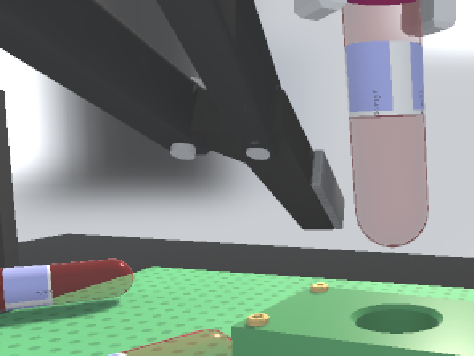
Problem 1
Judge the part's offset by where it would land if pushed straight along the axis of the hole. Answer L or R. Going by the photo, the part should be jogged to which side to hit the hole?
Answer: R

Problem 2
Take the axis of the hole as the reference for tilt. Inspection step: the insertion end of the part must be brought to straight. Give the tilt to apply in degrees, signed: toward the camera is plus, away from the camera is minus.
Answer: 2°

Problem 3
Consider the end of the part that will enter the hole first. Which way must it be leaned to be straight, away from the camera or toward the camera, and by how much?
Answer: Toward the camera, 2°

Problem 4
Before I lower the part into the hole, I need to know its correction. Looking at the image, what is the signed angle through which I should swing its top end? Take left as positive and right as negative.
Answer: -4°

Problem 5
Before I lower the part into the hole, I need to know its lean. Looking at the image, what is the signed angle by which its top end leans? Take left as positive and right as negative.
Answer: 4°
